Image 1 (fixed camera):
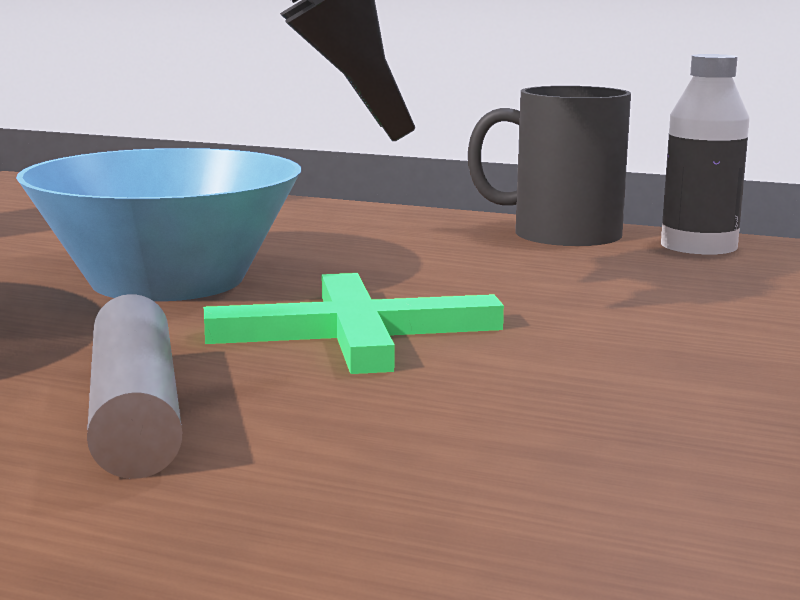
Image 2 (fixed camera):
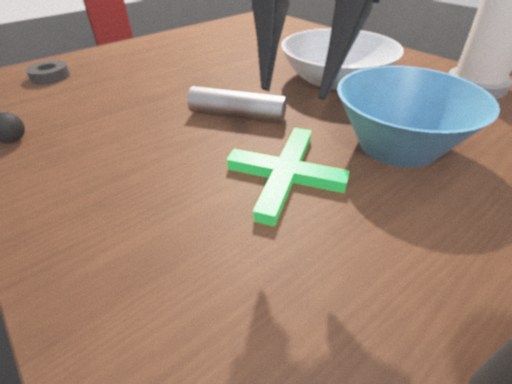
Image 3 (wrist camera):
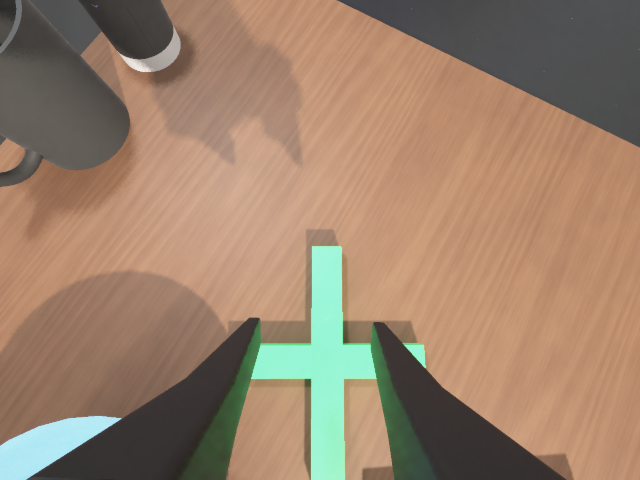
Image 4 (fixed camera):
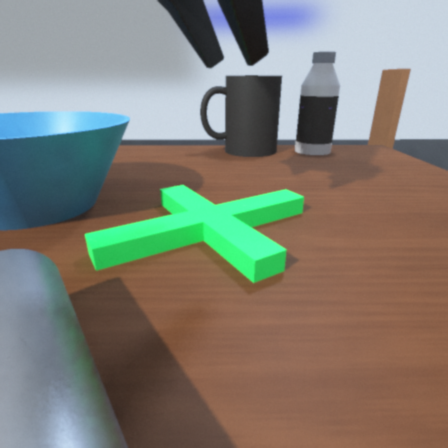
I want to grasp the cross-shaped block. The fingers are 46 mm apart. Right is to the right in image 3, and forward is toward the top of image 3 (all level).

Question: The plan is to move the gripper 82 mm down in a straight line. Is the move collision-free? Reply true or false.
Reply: true
